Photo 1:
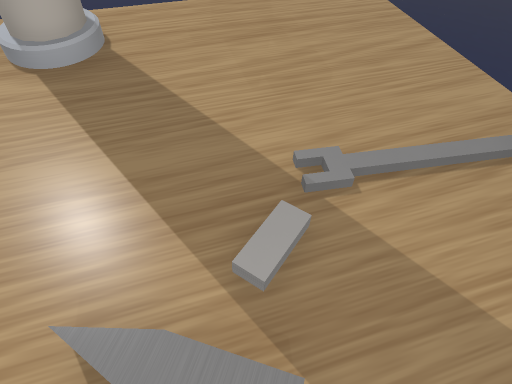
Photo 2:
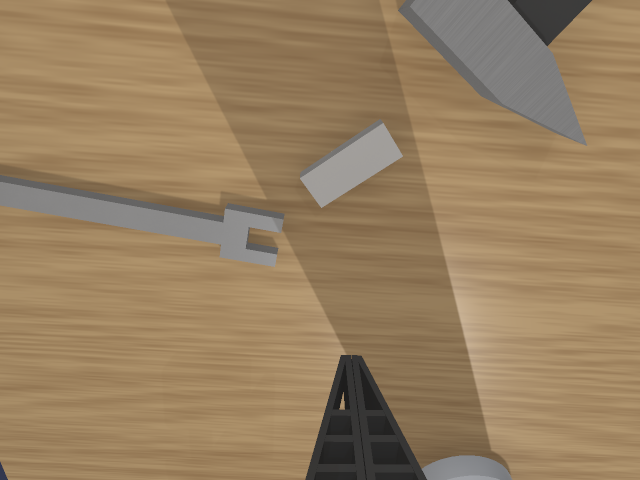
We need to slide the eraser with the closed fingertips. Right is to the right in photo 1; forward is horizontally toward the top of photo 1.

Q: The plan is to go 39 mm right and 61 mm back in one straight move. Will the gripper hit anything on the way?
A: No
